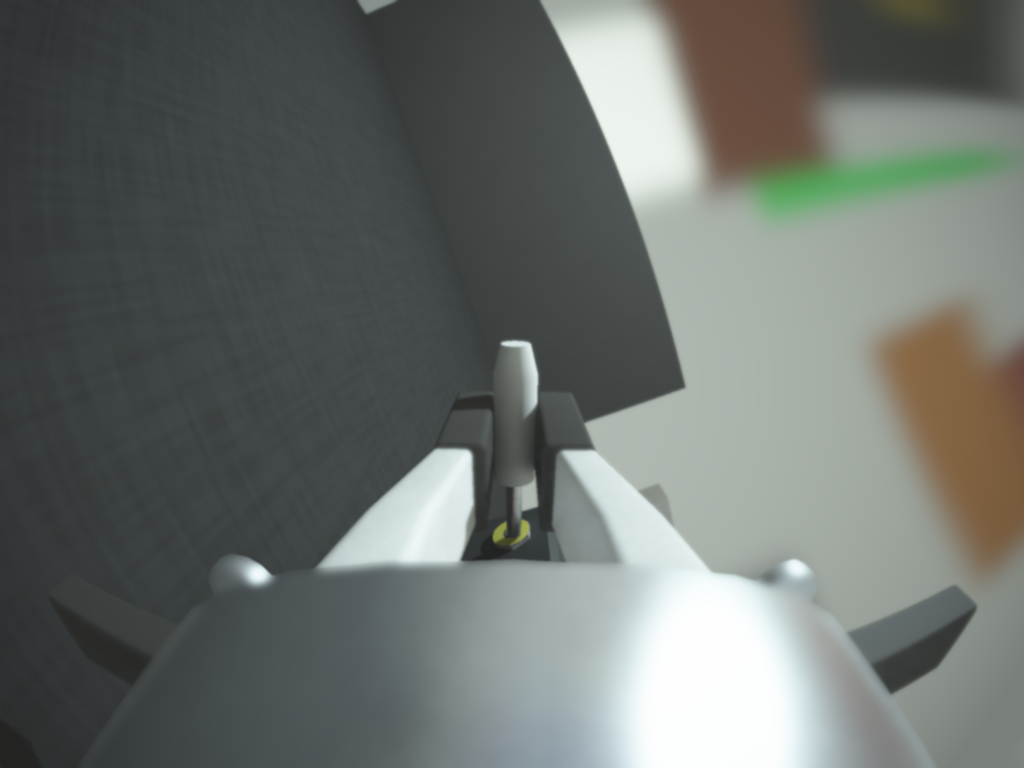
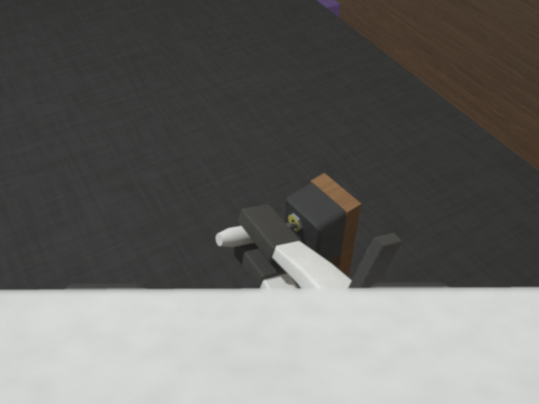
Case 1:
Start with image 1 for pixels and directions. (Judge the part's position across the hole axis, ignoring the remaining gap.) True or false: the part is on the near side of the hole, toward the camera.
True
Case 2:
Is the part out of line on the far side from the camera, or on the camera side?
On the camera side, 2.7 mm.
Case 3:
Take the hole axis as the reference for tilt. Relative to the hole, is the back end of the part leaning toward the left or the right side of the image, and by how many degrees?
Toward the right side, 21 degrees
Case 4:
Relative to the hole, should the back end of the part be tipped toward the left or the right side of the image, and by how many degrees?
Toward the left side, 21 degrees
